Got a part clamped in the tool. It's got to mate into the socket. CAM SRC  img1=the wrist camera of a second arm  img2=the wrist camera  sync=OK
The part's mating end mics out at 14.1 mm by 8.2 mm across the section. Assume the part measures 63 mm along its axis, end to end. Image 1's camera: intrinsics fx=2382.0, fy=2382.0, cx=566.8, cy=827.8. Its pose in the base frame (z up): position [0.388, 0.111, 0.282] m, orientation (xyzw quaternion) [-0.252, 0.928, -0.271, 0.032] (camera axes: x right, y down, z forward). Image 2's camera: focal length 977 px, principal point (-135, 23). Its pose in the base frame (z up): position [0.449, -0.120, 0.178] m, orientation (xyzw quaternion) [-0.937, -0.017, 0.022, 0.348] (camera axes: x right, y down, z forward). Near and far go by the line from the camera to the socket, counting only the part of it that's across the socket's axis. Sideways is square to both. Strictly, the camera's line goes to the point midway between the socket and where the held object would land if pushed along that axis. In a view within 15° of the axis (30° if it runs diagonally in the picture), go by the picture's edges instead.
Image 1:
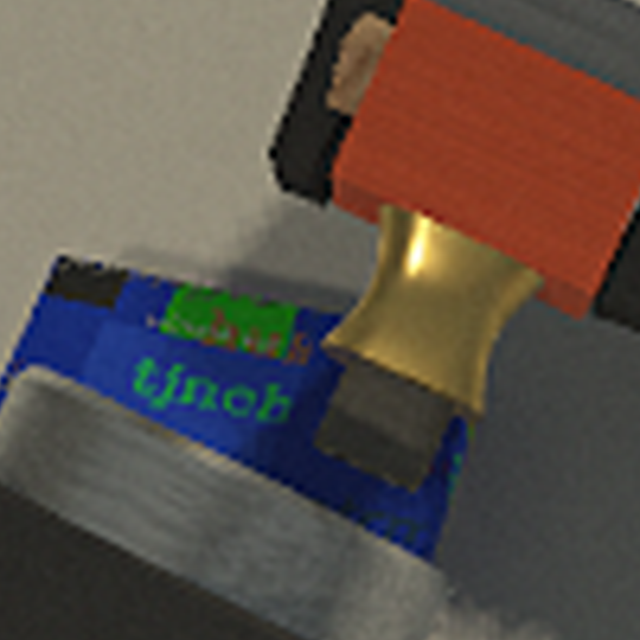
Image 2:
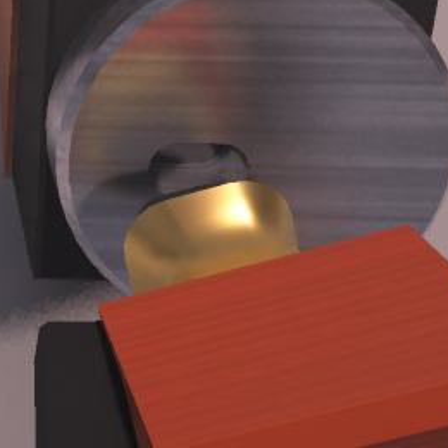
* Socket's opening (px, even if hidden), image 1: (306, 503)
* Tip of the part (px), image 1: (365, 469)
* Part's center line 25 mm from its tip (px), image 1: (447, 280)
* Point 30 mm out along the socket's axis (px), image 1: (417, 279)
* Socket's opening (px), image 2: (198, 169)
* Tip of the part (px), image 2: (184, 214)
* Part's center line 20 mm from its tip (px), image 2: (236, 295)
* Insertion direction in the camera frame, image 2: [0.05, -0.28, 0.96]
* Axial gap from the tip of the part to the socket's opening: 7 mm
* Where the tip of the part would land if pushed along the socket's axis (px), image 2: (172, 192)
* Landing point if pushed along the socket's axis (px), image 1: (339, 521)
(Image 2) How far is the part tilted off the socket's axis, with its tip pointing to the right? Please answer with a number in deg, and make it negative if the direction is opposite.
-2
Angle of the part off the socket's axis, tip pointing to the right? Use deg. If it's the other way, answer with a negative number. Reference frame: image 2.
-2
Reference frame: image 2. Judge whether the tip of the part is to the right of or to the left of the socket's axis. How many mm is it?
5 mm left
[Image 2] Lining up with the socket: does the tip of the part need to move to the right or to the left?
Right
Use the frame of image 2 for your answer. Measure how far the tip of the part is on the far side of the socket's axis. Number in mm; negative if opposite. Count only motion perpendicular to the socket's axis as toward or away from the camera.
1
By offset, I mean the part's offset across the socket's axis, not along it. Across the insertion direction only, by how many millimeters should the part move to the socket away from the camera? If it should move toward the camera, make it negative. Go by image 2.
-1 mm
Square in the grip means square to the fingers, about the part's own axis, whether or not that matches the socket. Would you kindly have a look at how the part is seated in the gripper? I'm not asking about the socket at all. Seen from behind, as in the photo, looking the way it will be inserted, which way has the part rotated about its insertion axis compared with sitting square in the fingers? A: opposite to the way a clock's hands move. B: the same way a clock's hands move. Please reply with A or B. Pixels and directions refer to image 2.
A
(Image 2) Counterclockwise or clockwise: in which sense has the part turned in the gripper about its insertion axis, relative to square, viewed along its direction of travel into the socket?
Counterclockwise
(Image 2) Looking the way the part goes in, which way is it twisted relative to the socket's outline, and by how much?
Counterclockwise, 17°
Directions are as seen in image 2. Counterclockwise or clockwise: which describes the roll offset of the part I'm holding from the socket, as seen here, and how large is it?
Counterclockwise, 17°.
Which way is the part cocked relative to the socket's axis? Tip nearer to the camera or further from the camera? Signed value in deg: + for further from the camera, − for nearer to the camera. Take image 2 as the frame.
-2
